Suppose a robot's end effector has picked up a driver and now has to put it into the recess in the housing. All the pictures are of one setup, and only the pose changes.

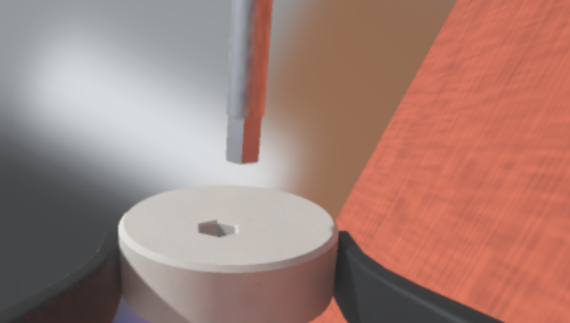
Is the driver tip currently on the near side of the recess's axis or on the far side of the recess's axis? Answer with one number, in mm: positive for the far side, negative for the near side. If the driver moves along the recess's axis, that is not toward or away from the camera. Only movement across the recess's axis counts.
2
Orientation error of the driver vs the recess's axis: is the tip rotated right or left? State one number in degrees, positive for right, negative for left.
-2
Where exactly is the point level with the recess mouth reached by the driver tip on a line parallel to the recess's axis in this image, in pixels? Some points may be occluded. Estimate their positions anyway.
[240, 224]
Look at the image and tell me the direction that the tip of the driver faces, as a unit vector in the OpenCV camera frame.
[-0.04, 0.91, 0.42]
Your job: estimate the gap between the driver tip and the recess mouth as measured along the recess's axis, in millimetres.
15 mm

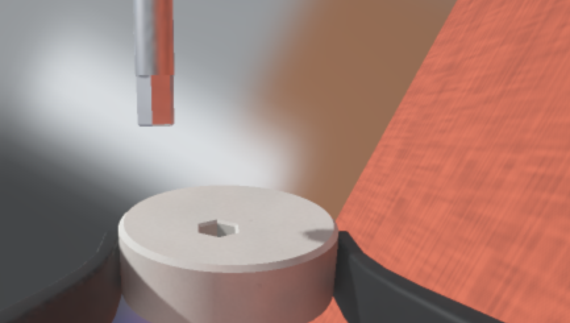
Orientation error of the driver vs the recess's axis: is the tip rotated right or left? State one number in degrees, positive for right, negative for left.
1
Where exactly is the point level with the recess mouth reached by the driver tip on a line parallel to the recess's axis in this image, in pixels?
[158, 228]
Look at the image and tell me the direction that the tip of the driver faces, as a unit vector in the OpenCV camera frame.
[0.01, 0.98, 0.20]
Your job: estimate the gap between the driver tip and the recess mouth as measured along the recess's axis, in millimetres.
23 mm

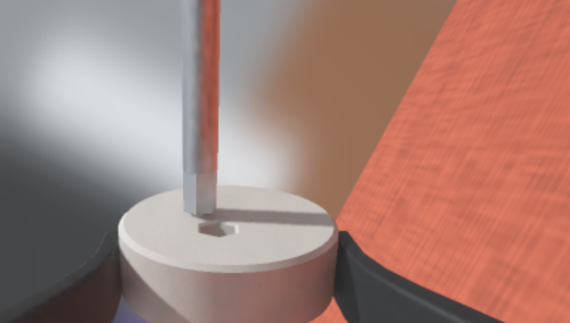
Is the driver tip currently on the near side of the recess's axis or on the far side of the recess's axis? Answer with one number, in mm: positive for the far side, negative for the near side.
8
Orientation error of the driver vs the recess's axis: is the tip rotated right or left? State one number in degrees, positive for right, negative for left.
0
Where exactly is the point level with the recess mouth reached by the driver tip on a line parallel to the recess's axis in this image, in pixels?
[200, 213]
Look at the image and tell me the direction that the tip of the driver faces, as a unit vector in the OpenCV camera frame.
[0.00, 0.91, 0.41]
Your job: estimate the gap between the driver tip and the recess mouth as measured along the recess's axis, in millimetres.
1 mm

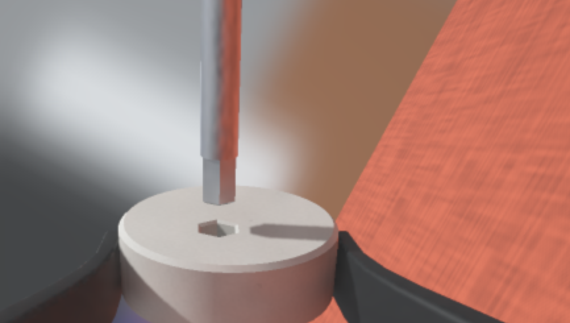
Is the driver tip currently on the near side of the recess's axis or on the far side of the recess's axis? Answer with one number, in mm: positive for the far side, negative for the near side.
0
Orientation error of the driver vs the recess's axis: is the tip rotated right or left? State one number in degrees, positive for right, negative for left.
0
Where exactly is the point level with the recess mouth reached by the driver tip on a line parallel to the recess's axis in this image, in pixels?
[218, 228]
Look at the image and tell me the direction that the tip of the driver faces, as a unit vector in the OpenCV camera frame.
[0.00, 0.91, 0.41]
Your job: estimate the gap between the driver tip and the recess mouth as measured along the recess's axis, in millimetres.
6 mm

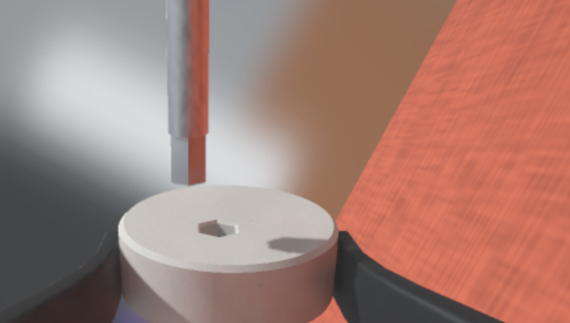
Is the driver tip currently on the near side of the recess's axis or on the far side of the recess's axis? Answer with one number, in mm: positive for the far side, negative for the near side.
-6
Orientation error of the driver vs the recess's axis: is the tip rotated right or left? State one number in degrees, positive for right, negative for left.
0
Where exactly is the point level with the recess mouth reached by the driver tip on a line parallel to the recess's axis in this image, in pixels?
[188, 239]
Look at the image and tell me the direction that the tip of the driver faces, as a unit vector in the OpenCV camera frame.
[0.00, 0.91, 0.41]
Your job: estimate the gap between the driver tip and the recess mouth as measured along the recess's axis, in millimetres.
13 mm

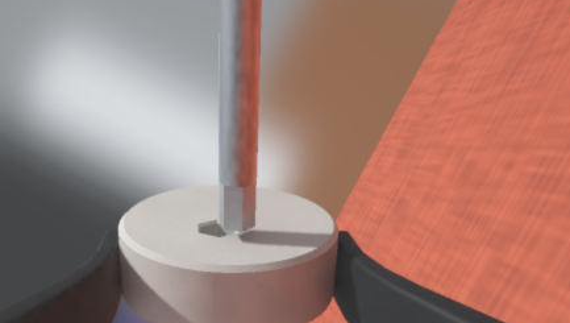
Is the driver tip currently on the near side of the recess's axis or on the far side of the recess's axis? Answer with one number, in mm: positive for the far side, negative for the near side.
-4
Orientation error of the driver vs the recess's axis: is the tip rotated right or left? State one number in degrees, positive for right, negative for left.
1
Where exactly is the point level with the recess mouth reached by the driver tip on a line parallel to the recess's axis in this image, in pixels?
[236, 236]
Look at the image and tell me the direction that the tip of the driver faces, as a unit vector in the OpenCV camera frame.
[0.01, 0.91, 0.41]
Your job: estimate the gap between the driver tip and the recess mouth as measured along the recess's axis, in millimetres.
2 mm

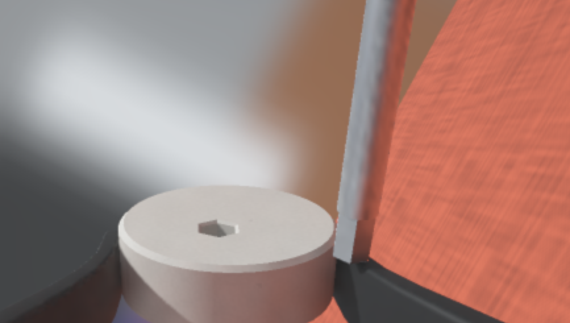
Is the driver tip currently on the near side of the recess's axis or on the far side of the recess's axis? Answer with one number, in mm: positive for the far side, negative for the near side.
-12
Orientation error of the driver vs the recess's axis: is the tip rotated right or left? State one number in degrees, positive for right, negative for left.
-2
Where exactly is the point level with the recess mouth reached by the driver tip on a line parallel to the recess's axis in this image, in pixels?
[350, 257]
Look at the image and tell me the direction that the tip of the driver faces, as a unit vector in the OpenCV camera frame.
[-0.03, 0.86, 0.51]
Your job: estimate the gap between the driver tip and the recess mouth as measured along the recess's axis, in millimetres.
0 mm

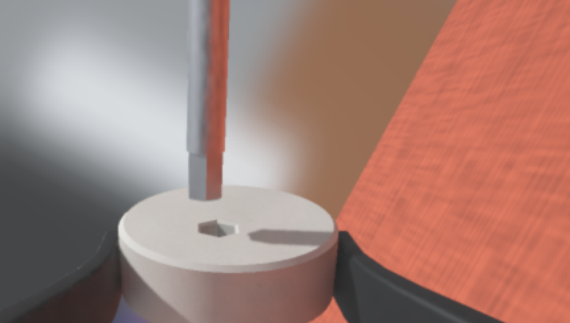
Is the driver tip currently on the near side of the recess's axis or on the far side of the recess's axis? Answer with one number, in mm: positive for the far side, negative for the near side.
-3
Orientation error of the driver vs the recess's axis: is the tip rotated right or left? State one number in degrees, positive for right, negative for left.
-1
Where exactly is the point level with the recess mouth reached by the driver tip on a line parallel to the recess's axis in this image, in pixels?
[204, 233]
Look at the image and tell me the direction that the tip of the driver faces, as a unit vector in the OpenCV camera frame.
[-0.02, 0.93, 0.36]
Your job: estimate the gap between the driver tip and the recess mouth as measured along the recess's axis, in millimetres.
8 mm
